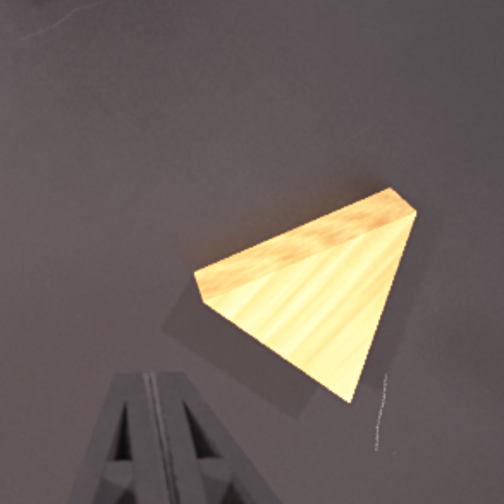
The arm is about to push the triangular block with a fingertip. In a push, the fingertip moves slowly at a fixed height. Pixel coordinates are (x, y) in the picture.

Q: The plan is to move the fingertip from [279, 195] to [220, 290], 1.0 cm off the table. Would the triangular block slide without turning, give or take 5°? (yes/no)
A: no

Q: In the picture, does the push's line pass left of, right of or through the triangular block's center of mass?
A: Left of it

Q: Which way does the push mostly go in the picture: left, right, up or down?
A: down
